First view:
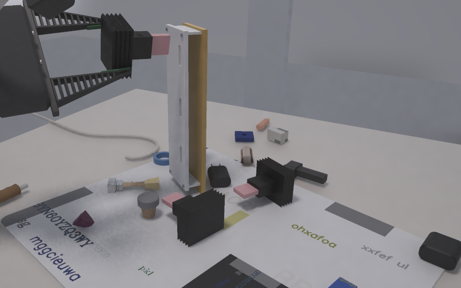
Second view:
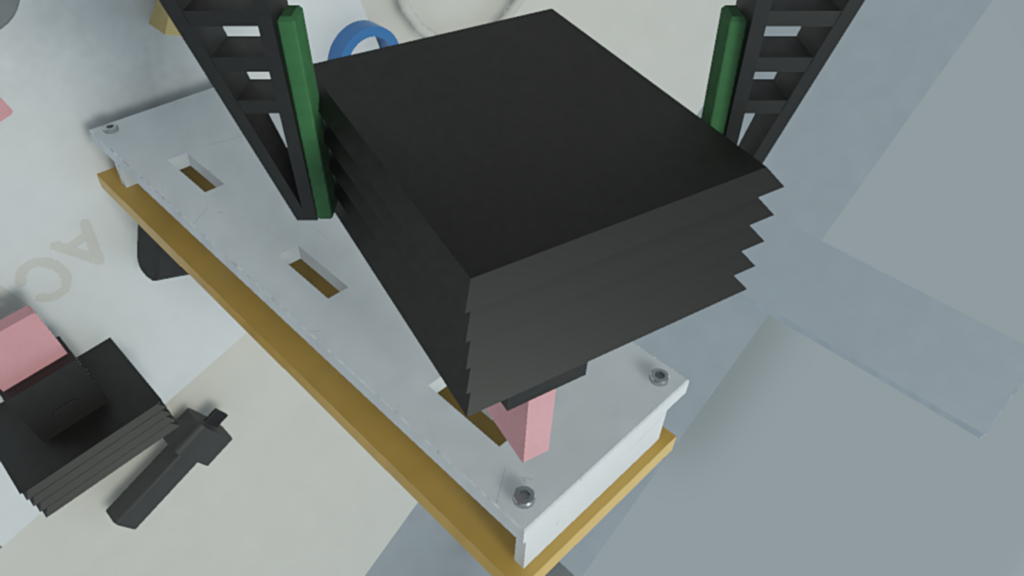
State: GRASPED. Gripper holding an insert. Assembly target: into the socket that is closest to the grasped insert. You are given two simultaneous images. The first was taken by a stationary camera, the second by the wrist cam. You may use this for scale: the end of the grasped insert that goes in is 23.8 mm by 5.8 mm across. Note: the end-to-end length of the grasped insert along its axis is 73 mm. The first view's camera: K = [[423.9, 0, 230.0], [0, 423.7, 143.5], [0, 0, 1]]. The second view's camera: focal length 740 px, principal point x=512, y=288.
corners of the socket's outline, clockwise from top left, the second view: x=428, y=385, x=449, y=370, x=520, y=430, x=499, y=446
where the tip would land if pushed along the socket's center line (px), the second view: x=503, y=459

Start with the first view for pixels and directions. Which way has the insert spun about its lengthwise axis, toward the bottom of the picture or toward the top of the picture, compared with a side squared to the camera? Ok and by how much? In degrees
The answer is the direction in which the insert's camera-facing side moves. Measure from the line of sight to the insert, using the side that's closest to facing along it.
down, 25 degrees
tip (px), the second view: x=505, y=416

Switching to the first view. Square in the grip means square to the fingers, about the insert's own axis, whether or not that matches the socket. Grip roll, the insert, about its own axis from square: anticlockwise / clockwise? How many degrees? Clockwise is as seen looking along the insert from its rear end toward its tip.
anticlockwise, 30 degrees
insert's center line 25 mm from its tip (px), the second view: x=509, y=337
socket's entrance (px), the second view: x=473, y=407
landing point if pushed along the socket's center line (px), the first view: x=181, y=43

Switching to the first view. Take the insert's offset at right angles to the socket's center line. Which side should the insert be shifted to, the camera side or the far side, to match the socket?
The far side, 8.2 mm.

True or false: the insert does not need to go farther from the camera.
False
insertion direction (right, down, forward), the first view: [0.88, -0.16, 0.45]

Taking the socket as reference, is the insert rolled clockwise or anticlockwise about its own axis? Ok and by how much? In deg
clockwise, 15 degrees

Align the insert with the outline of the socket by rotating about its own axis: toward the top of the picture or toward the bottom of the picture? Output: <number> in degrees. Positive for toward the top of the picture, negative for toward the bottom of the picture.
+15

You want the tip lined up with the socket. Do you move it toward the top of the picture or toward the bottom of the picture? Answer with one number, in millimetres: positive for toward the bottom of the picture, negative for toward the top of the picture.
+14.1

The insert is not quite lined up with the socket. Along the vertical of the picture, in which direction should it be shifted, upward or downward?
Downward
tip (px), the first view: x=168, y=44
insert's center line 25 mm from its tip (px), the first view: x=148, y=44
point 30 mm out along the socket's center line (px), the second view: x=473, y=318
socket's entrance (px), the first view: x=179, y=55
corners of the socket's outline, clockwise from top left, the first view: x=178, y=44, x=180, y=45, x=180, y=66, x=178, y=65
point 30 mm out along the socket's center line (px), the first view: x=156, y=57

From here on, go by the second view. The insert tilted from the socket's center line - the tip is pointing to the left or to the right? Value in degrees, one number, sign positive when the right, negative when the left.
0

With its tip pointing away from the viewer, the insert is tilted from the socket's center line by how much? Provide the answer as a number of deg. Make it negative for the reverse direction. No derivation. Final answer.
+2

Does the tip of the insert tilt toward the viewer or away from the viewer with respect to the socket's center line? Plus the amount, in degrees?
away, 2 degrees

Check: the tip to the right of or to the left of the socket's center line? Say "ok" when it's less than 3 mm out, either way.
right
